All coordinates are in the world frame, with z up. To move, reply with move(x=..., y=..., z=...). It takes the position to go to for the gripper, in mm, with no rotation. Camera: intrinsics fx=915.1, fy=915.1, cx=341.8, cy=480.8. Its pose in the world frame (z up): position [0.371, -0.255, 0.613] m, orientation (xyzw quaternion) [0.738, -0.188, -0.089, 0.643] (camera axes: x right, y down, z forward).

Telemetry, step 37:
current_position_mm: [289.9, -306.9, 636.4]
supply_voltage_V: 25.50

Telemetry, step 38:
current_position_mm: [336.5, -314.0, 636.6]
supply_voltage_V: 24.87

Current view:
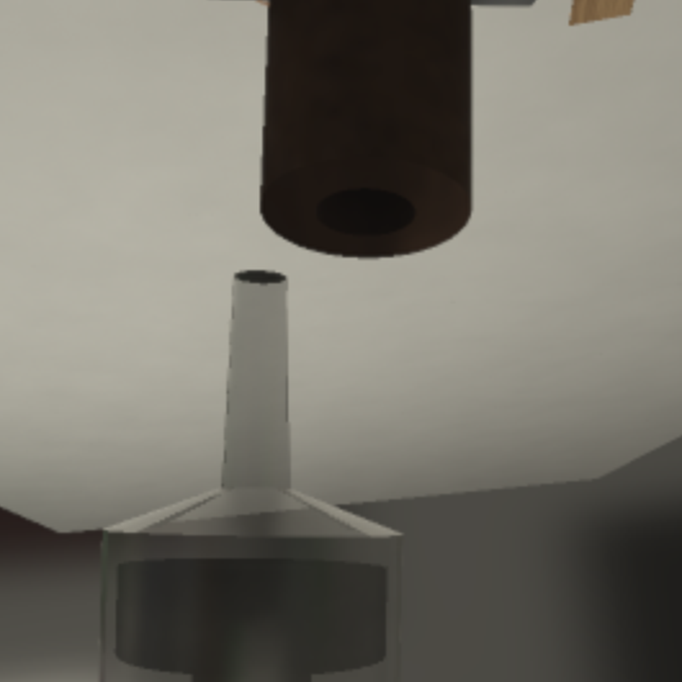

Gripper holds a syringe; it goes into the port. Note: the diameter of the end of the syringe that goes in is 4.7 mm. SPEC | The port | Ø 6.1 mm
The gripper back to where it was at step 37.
move(x=289.9, y=-306.9, z=636.4)
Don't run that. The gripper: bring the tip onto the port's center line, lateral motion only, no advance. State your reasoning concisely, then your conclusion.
Now at [336.5, -314.0, 636.6]
Move by [10.1, 5.5, 0.7]
x: 336.5 + 10.1 = 346.6
y: -314.0 + 5.5 = -308.5
z: 636.6 + 0.7 = 637.3
=> move(x=346.6, y=-308.5, z=637.3)
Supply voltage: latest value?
24.87 V
